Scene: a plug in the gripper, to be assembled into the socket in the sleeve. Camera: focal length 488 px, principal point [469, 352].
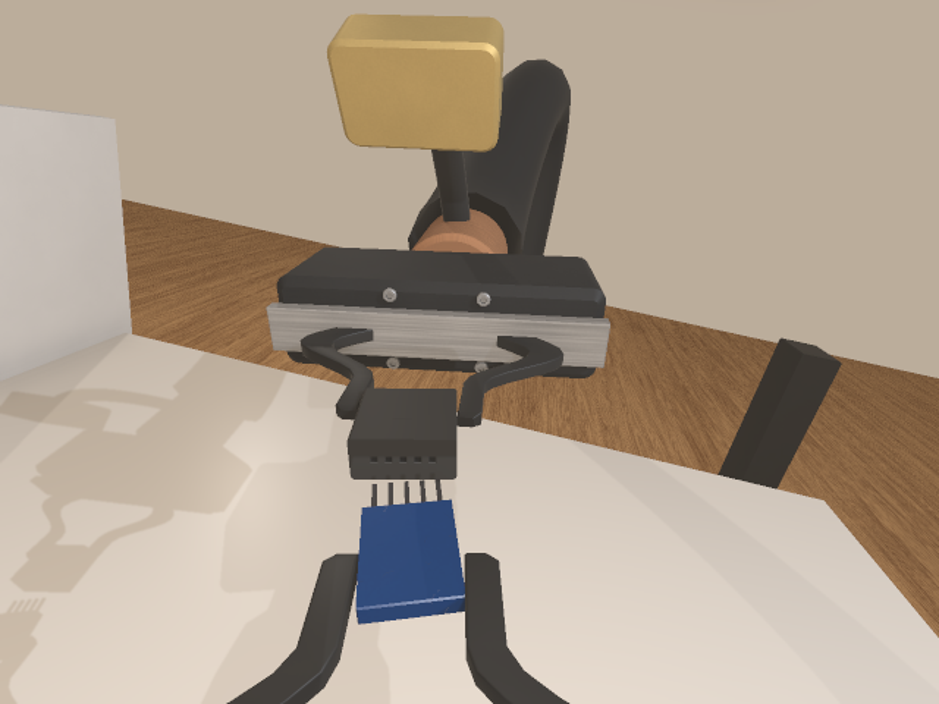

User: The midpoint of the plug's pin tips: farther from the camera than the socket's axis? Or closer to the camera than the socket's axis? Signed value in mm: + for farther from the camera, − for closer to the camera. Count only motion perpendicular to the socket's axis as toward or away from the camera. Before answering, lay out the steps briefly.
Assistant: Tip at [406, 483], socket at [402, 459]
Gap along the axis ≈ 8.6 mm
Pushed straight in, it lands at [409, 458]
Its miss has a component of 2.0 px closer to the camera
Scale that way ≈ 3.35 px/mm
Offset = 2.0 / 3.35 = 0.6 mm
So: -0.6

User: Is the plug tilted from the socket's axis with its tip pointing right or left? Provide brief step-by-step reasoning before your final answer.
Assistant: Tip at [406, 483]
30 mm back along its center line: [411, 608]
If it were straight, that would be at [389, 603]
The difference has a component of 23.0 px right
At about 5.91 px/mm, that's 23.0 / 5.91 = 3.9 mm
Its rear end leans asin(3.9 / 30) = 7° that way, so its tip points left
So: left

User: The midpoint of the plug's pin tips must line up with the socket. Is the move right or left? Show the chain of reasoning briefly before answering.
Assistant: Tip at [406, 483], socket at [402, 459]
Gap along the axis ≈ 8.6 mm
Pushed straight in, it lands at [409, 458]
Its miss has a component of 6.6 px right
Scale that way ≈ 4.19 px/mm
Offset = 6.6 / 4.19 = 1.6 mm
So: left
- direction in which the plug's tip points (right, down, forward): [-0.14, -0.48, 0.86]
